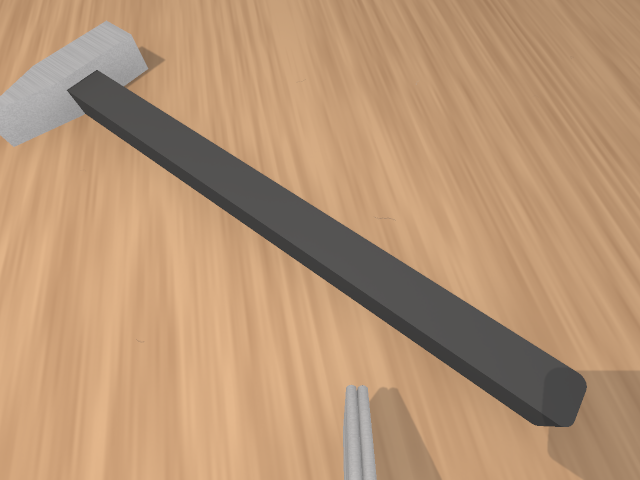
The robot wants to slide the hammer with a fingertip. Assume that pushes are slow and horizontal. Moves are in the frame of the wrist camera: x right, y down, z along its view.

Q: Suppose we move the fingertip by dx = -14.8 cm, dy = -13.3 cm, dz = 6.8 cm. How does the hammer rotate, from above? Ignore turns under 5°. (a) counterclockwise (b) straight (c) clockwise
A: c
